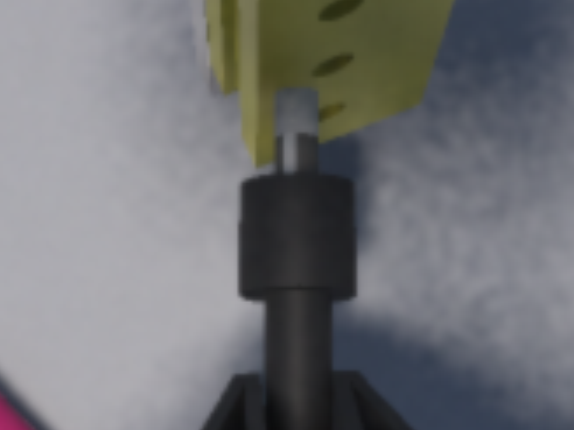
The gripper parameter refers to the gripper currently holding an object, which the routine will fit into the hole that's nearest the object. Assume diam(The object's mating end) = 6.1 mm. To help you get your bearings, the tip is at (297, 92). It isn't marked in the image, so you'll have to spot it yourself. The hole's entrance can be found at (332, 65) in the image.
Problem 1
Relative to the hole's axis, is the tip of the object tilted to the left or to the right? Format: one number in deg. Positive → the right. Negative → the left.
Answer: 23

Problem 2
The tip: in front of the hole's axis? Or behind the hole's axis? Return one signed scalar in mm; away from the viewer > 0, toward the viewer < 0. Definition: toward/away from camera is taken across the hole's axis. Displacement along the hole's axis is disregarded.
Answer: 0
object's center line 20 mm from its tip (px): (297, 234)
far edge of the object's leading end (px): (300, 99)
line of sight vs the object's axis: 73°
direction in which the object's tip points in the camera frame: [0.00, -0.99, 0.17]
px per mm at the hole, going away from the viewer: 2.3
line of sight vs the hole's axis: 71°
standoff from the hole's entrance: 1 mm
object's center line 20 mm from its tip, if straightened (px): (353, 221)
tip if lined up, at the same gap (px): (336, 74)
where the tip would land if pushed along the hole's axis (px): (293, 84)
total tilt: 23°
